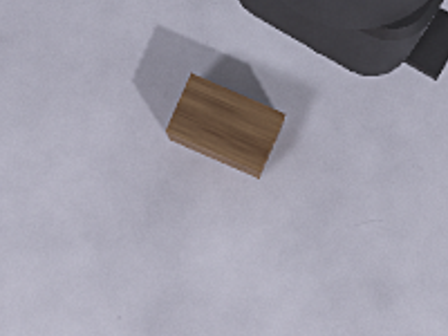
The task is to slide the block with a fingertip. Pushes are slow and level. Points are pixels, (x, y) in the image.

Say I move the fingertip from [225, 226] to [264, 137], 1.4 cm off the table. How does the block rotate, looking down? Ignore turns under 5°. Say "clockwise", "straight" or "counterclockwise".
counterclockwise
